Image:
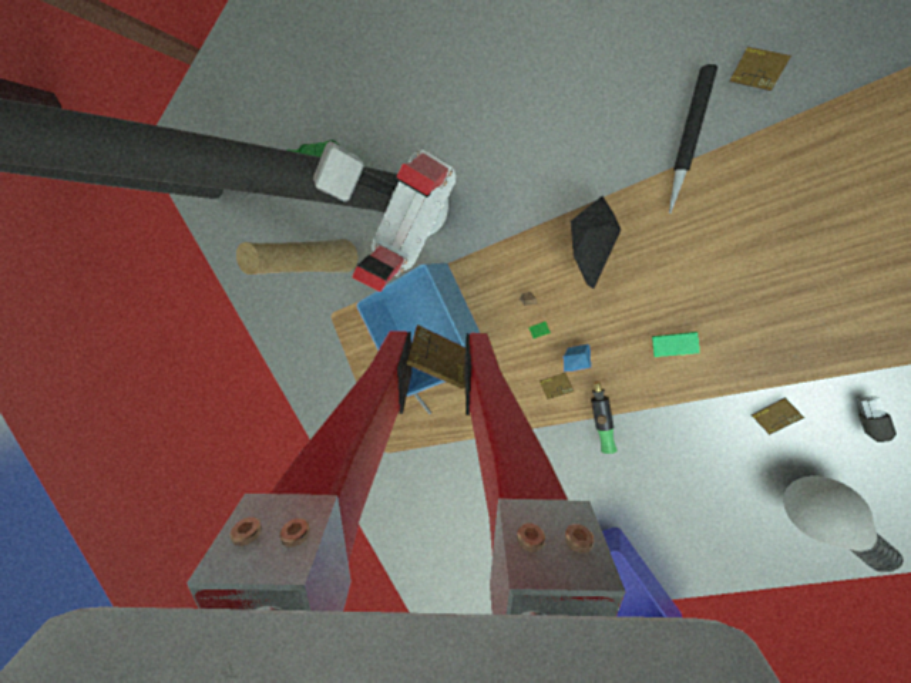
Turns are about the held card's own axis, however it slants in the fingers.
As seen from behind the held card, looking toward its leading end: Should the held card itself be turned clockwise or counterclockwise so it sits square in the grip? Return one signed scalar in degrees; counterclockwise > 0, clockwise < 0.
27

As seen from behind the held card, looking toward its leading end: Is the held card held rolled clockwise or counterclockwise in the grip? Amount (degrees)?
clockwise, 27°
